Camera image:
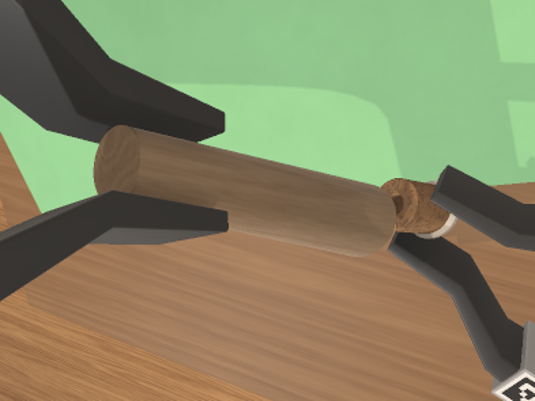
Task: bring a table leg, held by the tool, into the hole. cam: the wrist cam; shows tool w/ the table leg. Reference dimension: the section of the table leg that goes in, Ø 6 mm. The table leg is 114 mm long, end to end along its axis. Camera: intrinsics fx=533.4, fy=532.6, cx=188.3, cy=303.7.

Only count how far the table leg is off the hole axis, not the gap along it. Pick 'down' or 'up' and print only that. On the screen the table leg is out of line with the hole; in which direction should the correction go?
up
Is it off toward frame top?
No
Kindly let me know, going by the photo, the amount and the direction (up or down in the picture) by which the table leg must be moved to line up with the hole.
Up, 8 mm
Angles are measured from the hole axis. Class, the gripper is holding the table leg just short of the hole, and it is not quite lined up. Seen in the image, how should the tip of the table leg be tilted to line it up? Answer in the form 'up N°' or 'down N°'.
up 3°
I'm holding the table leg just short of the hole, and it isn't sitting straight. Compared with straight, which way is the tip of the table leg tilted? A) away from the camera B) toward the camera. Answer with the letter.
A
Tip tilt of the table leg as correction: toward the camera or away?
As correction, the tip should be tilted 11° toward the camera.
